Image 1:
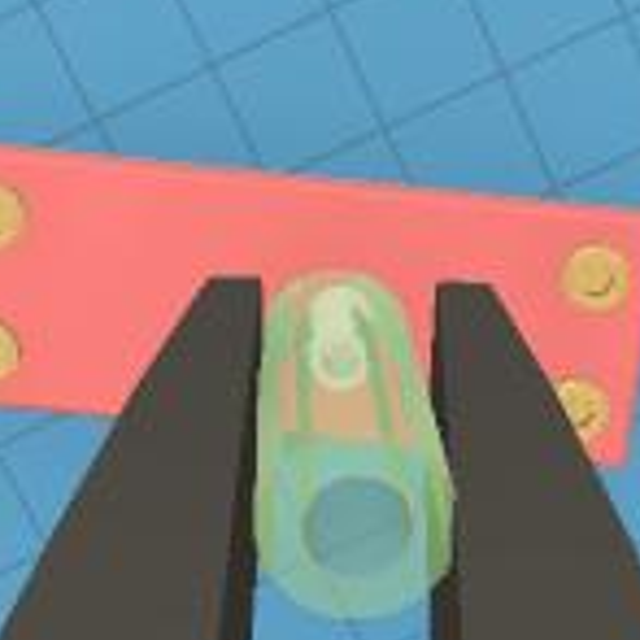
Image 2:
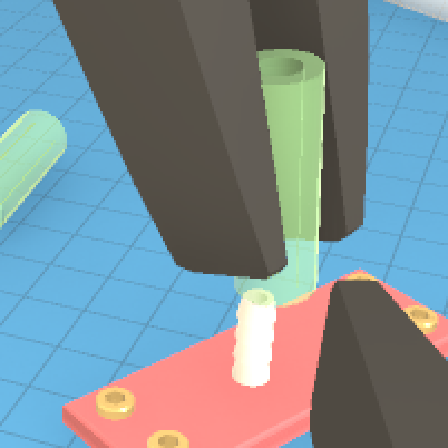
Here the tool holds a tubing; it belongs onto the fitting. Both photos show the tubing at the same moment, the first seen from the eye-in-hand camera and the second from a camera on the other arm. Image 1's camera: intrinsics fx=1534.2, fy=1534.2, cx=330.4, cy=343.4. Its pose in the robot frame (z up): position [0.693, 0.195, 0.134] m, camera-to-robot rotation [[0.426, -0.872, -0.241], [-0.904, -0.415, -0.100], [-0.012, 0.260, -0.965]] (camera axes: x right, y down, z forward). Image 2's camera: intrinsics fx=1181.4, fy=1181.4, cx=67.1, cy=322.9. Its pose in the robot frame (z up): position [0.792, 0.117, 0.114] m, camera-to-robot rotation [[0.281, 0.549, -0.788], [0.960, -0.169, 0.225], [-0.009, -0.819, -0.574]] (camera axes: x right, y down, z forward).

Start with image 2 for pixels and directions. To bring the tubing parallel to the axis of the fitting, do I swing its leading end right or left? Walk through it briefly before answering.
Leading end at (275, 285)
30 mm back along its center line: (278, 87)
If it were straight, that would be at (297, 88)
The difference has a component of 18.3 px left
At about 7.96 px/mm, that's 18.3 / 7.96 = 2.3 mm
Its rear end leans asin(2.3 / 30) = 4° that way, so its leading end points right
=> Left
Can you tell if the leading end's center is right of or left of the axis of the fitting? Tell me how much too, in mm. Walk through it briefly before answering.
Leading end at (275, 285), fitting at (258, 297)
Gap along the axis ≈ 3.0 mm
Pushed straight on, it lands at (273, 303)
Its miss has a component of 15.7 px right
Scale that way ≈ 7.05 px/mm
Offset = 15.7 / 7.05 = 2.2 mm
=> Right, 2.2 mm
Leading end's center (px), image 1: (334, 341)
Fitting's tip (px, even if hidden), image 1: (340, 362)
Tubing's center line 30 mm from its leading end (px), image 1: (355, 505)
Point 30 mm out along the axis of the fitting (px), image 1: (337, 499)
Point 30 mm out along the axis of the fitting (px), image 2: (277, 105)
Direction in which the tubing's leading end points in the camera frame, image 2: [0.09, 0.82, 0.56]
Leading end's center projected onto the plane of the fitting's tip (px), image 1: (335, 331)
